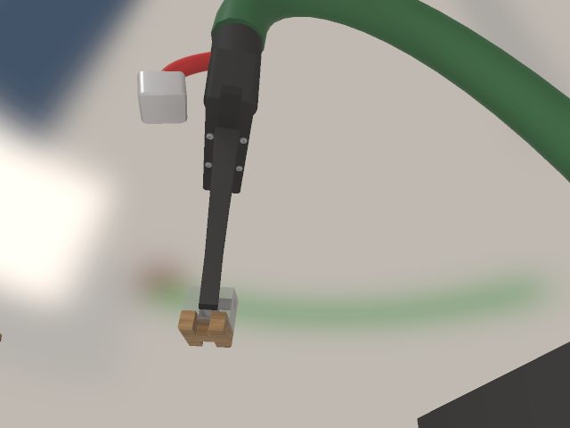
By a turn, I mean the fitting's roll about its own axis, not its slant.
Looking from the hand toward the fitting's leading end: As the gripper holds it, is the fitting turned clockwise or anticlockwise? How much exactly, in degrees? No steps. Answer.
clockwise, 15 degrees
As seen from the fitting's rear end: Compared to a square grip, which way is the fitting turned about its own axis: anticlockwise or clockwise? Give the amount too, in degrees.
clockwise, 15 degrees
